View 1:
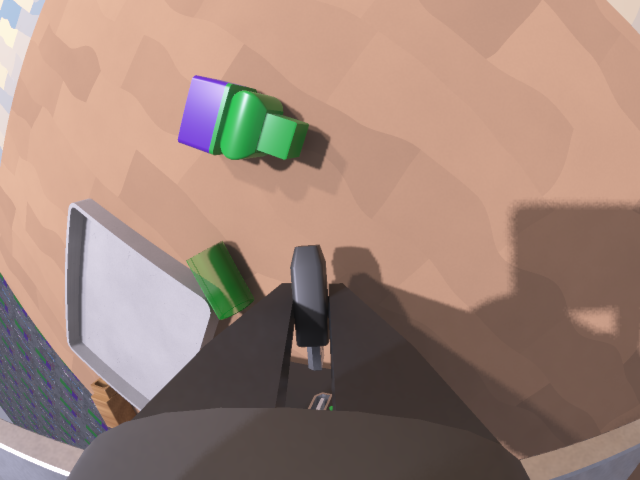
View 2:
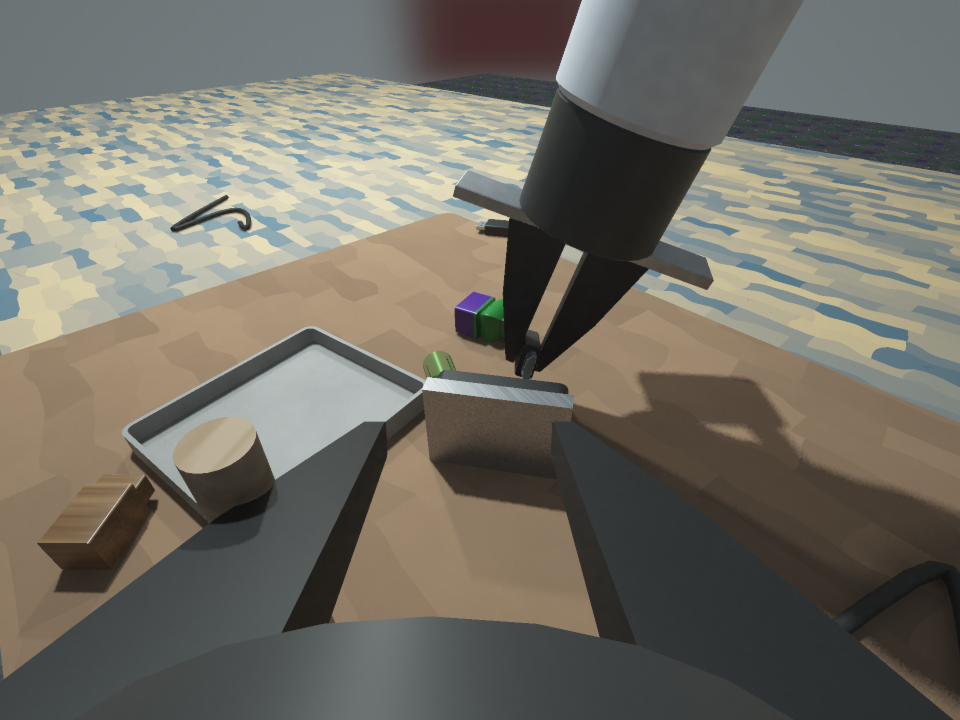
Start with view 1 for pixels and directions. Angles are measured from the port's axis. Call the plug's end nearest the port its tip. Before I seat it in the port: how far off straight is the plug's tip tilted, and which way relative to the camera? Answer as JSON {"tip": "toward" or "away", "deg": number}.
{"tip": "toward", "deg": 16}

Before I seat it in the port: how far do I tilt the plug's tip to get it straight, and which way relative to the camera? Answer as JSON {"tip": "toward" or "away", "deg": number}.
{"tip": "away", "deg": 16}

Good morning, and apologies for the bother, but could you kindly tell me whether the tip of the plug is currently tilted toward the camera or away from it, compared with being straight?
Toward

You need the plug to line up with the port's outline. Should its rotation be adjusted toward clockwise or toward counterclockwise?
It should be adjusted toward clockwise.

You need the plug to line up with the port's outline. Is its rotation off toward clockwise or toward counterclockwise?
It's off toward counterclockwise.

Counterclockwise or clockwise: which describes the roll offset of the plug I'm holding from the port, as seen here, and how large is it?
Counterclockwise, 14°.

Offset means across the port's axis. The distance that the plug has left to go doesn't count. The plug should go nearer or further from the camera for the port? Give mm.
Further, 2 mm.

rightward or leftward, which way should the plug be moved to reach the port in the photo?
rightward

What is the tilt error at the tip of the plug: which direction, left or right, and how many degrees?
Right, 4°

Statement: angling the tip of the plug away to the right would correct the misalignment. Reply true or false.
false

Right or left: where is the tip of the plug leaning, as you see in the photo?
right
